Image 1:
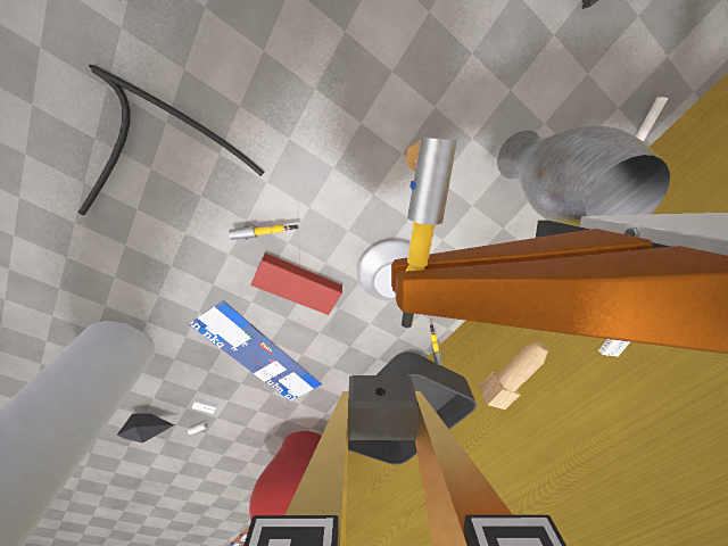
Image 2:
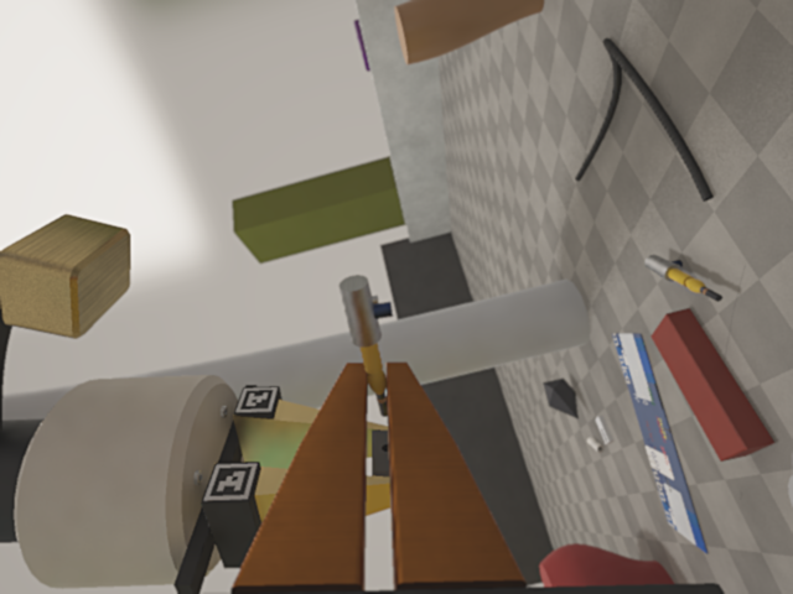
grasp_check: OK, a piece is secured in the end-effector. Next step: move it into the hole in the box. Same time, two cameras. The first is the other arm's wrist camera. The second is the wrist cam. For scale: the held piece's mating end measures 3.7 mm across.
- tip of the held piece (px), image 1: x=406, y=324
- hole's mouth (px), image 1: x=380, y=391
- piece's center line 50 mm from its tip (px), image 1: x=433, y=168
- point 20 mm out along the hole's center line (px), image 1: x=382, y=343
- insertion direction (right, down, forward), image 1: [-0.01, 0.95, 0.33]
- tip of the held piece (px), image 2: x=385, y=413
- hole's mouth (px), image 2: x=386, y=447
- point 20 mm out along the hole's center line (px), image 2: x=383, y=411
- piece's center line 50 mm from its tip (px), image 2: x=358, y=302
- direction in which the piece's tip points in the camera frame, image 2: [0.17, 0.81, 0.56]
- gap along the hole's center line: 26.9 mm
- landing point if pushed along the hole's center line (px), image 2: x=388, y=463
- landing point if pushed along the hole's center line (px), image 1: x=402, y=390
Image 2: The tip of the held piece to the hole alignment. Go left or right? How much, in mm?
left, 0.4 mm
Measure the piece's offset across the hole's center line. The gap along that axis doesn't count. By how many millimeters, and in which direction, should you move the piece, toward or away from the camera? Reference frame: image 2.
7.9 mm away from the camera
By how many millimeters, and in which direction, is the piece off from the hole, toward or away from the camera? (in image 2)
7.9 mm toward the camera
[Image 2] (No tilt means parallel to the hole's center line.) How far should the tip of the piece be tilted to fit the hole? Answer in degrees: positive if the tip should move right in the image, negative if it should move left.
-7°
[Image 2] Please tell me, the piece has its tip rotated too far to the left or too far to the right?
Too far to the right.
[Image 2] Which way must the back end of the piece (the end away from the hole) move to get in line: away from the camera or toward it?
Away from the camera
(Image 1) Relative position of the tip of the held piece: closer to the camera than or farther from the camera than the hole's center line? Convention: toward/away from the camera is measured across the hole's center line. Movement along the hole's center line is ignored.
farther
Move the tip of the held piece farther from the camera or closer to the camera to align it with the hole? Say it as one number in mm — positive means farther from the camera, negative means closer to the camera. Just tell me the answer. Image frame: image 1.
-1.8
